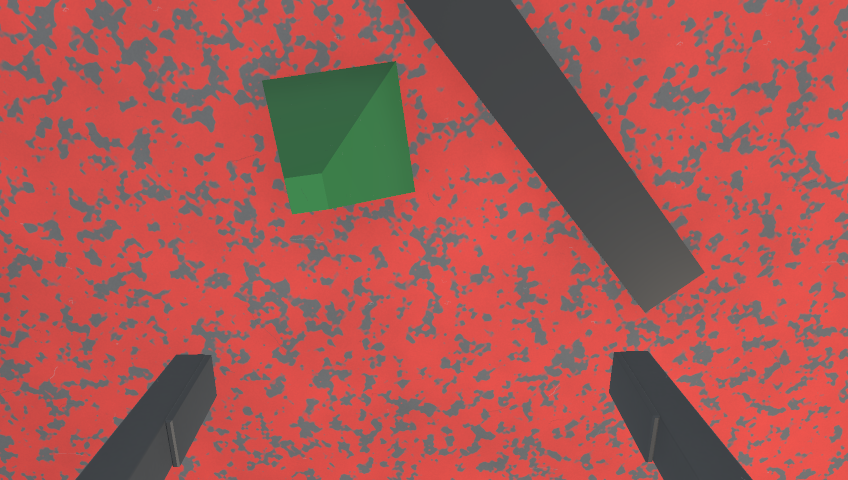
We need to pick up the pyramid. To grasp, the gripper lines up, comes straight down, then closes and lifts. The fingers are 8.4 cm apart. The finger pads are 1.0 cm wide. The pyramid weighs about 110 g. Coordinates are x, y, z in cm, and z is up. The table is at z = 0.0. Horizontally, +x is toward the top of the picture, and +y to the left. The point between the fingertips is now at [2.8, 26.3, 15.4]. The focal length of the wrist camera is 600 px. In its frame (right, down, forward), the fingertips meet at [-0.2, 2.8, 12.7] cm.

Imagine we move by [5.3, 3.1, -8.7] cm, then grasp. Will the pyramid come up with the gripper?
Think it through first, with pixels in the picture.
Open fingertips: [182, 79] and [448, 80]
Their height above the table: 6.8 cm
Way in: clear.
Between the pads: nothing. They close 1.3 cm to the side of it.
Answer: No
